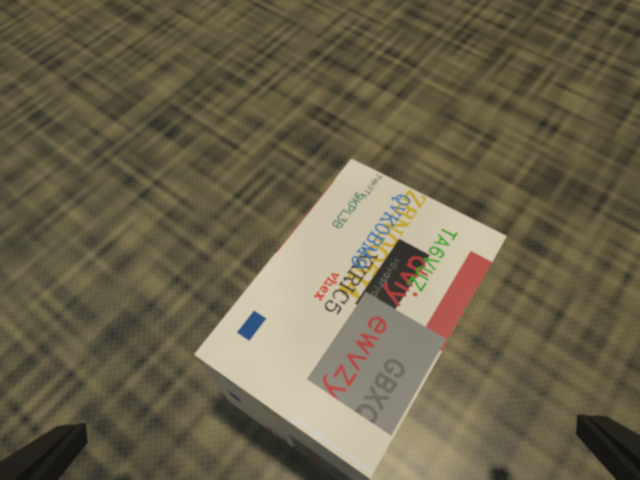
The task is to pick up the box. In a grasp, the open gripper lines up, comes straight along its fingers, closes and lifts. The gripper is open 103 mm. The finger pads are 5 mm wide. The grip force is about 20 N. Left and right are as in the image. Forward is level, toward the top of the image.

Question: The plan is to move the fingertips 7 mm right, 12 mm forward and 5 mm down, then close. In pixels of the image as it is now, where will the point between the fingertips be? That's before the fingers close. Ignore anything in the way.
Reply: (361, 378)

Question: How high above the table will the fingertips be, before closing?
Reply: 46 mm

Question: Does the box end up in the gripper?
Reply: No.

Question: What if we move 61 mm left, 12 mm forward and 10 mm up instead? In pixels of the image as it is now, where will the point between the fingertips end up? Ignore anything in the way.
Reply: (36, 357)

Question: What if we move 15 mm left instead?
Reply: (257, 428)

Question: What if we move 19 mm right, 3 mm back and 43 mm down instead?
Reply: (399, 467)

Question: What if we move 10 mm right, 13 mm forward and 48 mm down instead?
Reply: (364, 411)
